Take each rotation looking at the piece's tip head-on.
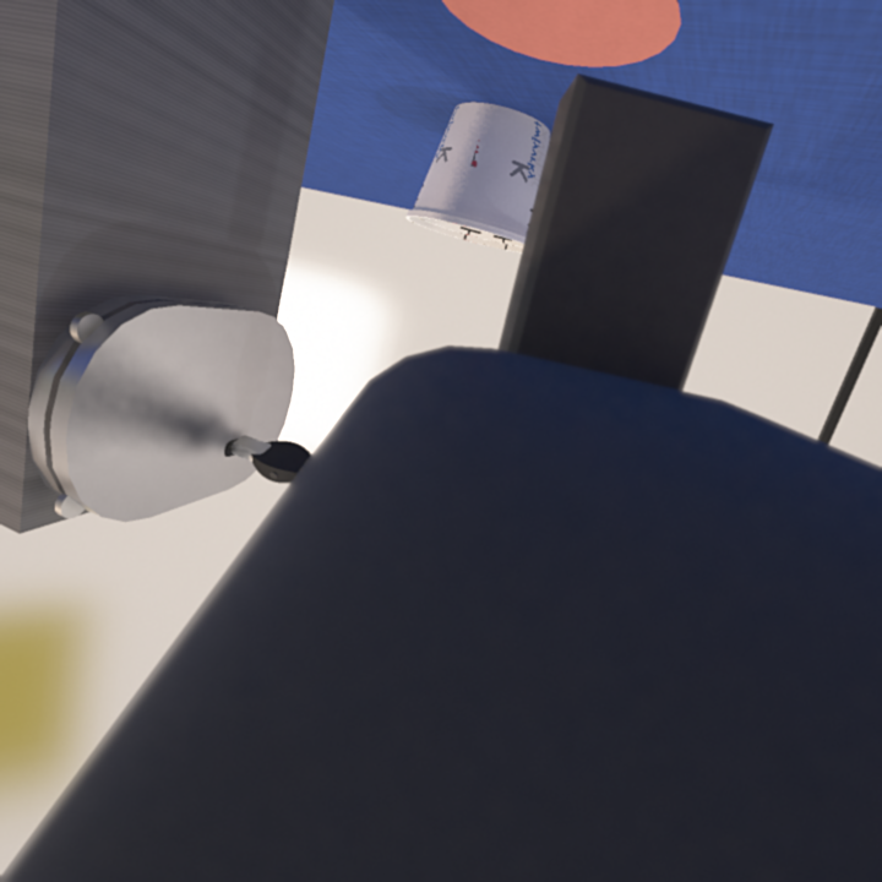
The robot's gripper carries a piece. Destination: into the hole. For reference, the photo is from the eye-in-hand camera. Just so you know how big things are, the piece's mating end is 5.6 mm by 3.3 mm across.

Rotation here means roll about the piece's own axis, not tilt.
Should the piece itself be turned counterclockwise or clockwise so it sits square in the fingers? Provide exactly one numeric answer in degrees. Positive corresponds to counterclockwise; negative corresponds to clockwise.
21
